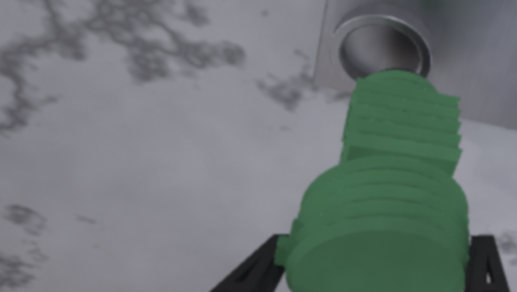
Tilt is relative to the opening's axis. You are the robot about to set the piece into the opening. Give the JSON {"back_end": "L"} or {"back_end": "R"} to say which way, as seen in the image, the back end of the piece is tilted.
{"back_end": "R"}
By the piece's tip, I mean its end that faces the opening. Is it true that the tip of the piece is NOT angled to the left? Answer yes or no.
no
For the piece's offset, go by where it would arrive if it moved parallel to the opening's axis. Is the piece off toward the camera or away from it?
away
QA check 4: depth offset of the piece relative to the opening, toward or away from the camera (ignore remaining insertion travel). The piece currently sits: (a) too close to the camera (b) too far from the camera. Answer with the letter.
b
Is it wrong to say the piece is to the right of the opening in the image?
No
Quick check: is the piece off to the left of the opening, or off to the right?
It's off to the right.
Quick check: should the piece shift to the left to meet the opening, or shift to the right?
It should shift to the left.
